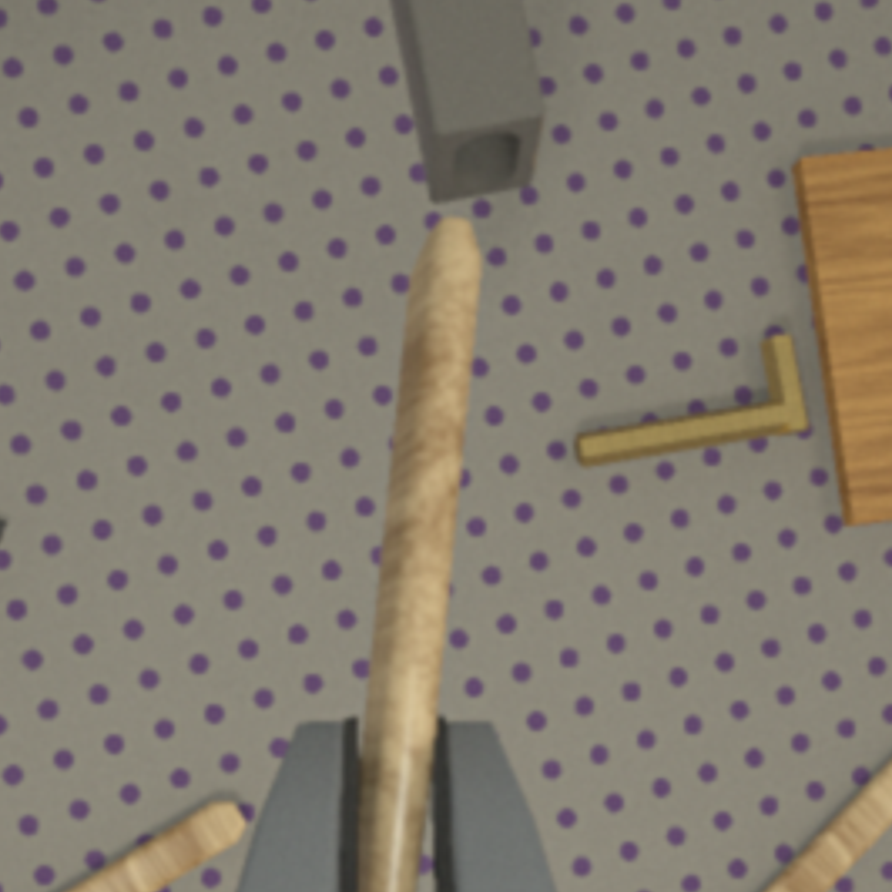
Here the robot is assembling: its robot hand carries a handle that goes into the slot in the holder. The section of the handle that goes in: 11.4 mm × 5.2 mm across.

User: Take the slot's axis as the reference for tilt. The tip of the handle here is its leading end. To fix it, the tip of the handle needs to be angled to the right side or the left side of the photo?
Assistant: It needs to be angled to the left side.
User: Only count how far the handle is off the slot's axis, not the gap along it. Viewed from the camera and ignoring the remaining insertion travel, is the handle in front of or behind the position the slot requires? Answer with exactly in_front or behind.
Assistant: behind
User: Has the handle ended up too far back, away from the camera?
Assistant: Yes
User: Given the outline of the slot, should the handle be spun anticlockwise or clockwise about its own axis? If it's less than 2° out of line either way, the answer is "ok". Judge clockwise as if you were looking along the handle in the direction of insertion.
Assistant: anticlockwise
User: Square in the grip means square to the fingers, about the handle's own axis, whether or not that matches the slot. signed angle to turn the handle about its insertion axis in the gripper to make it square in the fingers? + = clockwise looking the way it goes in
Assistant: -17°
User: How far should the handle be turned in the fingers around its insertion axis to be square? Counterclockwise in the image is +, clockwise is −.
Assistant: 17°
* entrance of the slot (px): (486, 162)
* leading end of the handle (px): (449, 230)
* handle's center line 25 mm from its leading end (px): (423, 478)
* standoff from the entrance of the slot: 4.8 mm
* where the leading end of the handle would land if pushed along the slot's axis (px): (439, 183)
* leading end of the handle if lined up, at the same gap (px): (495, 209)
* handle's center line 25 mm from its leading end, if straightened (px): (498, 474)
